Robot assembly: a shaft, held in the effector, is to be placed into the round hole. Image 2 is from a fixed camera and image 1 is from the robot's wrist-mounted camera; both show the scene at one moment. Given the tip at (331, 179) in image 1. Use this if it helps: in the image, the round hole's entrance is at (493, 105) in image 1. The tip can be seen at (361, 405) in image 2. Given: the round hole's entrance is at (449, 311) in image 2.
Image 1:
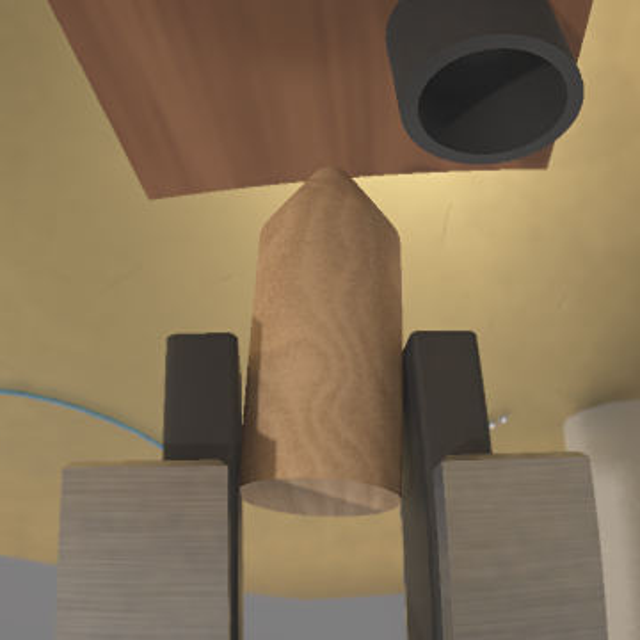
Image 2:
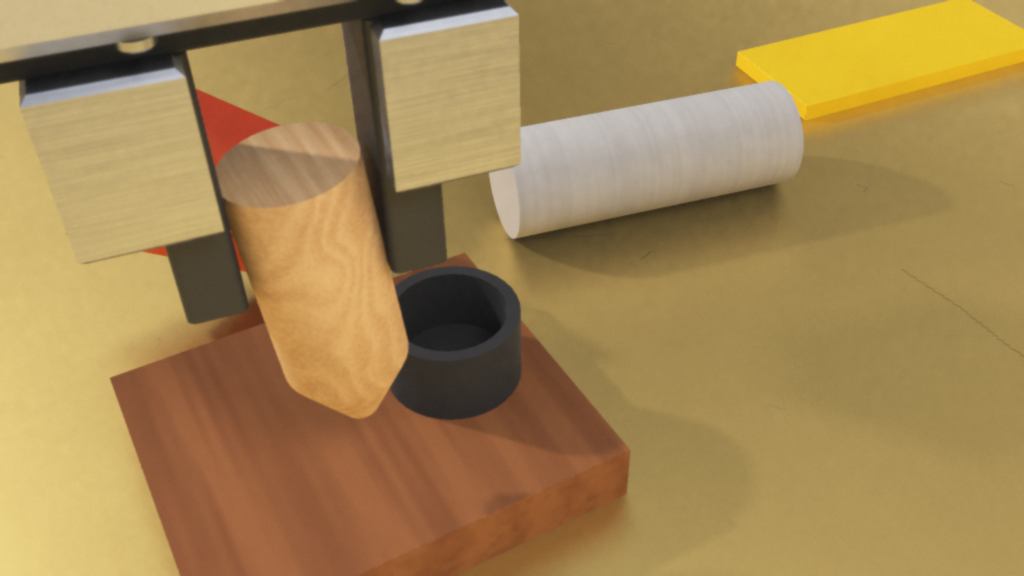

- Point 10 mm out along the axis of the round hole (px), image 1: (508, 154)
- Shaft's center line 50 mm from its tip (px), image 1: (320, 467)
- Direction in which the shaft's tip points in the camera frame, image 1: [0.09, -0.94, 0.33]
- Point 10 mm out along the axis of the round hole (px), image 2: (447, 273)
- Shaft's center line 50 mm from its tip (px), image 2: (294, 186)
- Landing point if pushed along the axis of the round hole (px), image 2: (361, 406)
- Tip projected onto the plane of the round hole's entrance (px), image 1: (331, 177)

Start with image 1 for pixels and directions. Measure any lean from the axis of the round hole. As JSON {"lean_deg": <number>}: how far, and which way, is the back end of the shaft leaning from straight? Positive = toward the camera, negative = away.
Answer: {"lean_deg": 3}

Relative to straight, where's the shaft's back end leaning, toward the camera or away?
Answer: It's leaning toward the camera.

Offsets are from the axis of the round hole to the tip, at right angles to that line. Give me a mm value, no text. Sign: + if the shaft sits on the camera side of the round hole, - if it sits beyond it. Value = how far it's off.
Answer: -11.8

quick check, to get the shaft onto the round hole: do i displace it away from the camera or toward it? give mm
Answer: toward the camera, 11.8 mm

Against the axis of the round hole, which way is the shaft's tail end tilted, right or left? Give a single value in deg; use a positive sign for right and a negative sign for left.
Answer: -5

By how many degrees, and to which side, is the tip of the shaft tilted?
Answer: 5° to the right
